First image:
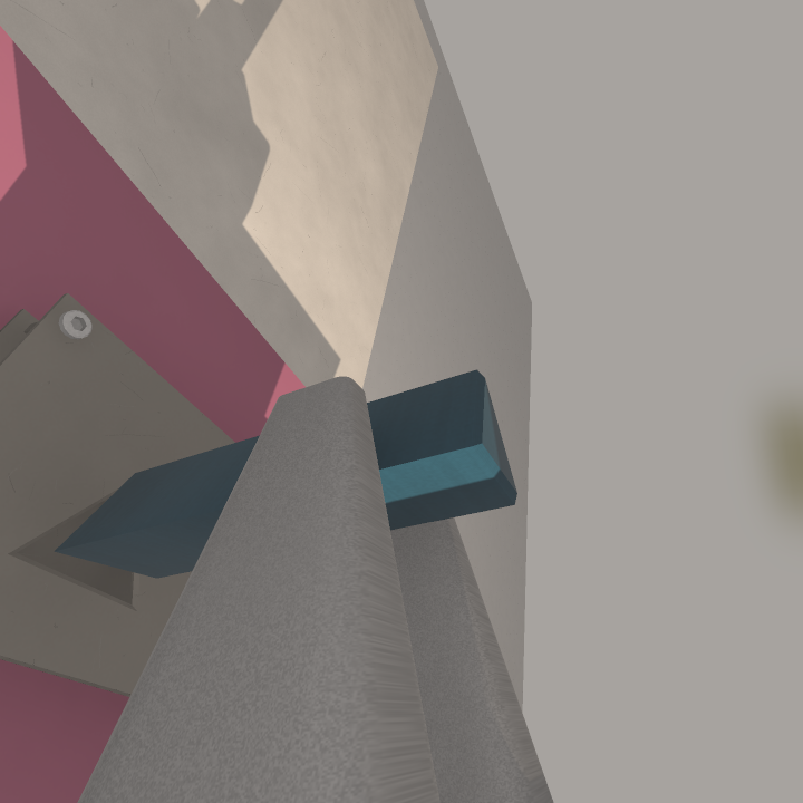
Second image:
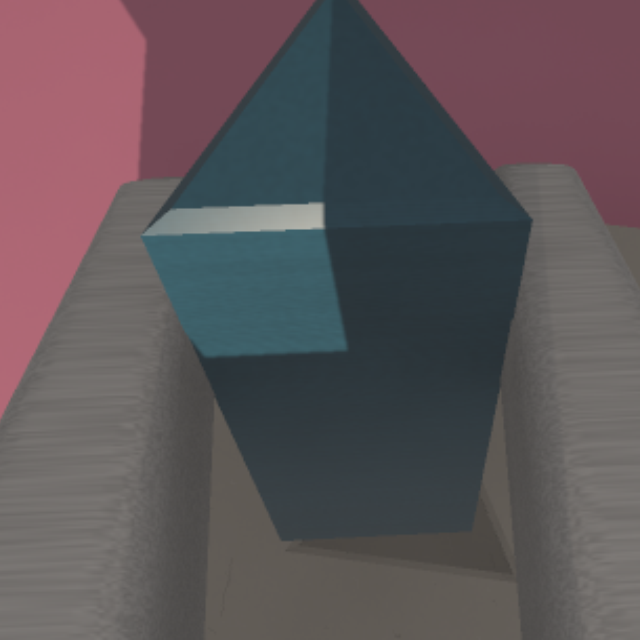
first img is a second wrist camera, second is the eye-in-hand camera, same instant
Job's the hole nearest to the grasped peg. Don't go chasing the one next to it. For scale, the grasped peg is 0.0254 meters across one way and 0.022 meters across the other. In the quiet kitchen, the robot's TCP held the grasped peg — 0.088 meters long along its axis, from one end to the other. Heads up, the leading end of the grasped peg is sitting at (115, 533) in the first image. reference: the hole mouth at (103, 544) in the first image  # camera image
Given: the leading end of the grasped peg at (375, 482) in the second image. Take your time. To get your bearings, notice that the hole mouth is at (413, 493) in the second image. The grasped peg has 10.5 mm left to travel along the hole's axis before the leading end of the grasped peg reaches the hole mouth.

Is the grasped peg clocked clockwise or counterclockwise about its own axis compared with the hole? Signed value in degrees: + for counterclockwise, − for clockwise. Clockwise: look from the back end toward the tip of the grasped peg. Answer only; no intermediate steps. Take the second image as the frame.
+10
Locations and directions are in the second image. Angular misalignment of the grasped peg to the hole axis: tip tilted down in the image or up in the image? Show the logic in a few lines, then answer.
Tip at (375, 482)
50 mm back along its center line: (360, 342)
If it were straight, that would be at (349, 444)
The difference has a component of 103.7 px up in the image
At about 10.64 px/mm, that's 103.7 / 10.64 = 9.7 mm
Its back end leans asin(9.7 / 50) = 11° that way, so its tip points down in the image
=> Down
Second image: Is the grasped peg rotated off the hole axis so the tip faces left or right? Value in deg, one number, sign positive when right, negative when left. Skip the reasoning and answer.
-1
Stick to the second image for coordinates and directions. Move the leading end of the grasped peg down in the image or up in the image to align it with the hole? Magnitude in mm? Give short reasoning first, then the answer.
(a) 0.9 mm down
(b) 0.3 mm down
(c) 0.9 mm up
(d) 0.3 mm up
Tip at (375, 482), hole at (413, 493)
Gap along the axis ≈ 10.5 mm
Pushed straight in, it lands at (379, 487)
Its miss has a component of 6.3 px up in the image
Scale that way ≈ 7.18 px/mm
Offset = 6.3 / 7.18 = 0.9 mm
=> a
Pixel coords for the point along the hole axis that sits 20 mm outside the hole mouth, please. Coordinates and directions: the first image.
(159, 545)
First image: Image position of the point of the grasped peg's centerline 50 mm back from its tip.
(302, 486)
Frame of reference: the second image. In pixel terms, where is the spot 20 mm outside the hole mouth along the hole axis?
(410, 484)
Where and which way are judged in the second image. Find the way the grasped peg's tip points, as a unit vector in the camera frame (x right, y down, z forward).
[-0.01, 0.55, 0.84]
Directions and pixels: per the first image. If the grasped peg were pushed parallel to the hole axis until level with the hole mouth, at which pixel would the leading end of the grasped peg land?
(86, 533)
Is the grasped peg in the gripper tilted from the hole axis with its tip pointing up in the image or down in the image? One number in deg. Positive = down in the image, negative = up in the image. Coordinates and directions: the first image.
+10
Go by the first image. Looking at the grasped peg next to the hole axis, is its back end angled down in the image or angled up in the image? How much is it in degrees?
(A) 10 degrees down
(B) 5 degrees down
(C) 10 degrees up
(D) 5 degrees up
C
